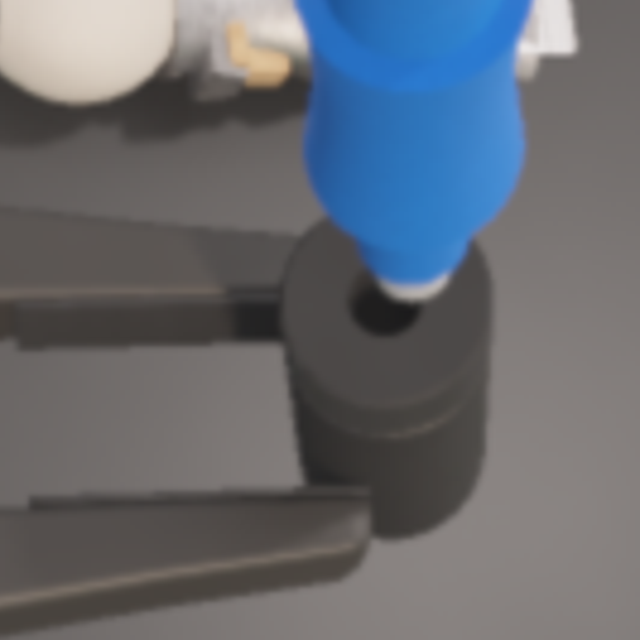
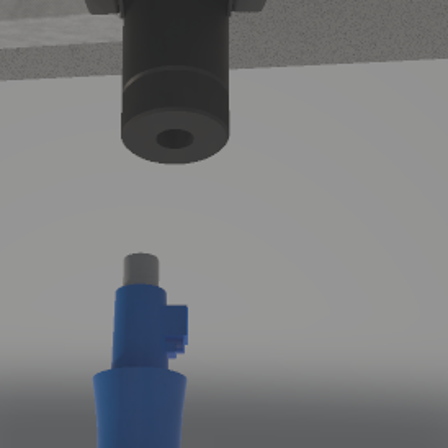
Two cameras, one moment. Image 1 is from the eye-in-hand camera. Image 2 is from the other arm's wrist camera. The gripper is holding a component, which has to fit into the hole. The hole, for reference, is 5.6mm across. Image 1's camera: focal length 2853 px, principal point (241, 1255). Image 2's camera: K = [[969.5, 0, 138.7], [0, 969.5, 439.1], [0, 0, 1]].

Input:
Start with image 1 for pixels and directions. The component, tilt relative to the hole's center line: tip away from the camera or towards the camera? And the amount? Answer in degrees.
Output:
0°
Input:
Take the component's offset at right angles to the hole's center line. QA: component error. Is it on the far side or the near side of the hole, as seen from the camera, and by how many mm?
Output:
Near side, 4.7 mm
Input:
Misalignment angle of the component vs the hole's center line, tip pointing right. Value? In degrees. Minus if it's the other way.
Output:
0
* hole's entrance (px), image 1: (385, 299)
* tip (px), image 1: (412, 263)
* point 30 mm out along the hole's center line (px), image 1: (378, 113)
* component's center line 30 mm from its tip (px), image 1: (413, 47)
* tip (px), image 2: (141, 259)
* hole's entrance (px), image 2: (175, 139)
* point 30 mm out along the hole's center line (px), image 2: (173, 336)
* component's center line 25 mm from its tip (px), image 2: (139, 430)
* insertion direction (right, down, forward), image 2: [0.01, -0.98, 0.22]
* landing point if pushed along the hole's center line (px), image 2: (142, 145)
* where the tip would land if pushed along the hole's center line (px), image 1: (413, 361)
